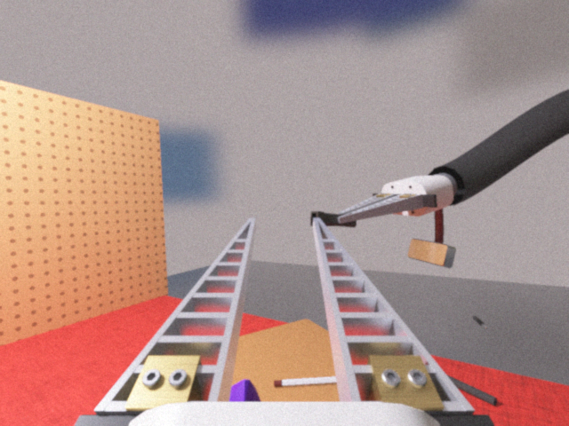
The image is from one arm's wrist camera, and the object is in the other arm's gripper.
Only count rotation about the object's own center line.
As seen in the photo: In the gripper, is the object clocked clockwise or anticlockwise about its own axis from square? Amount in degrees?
Anticlockwise, 7°
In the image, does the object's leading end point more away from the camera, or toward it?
Toward
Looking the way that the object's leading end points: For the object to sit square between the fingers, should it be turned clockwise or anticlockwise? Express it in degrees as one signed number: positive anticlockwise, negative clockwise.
7
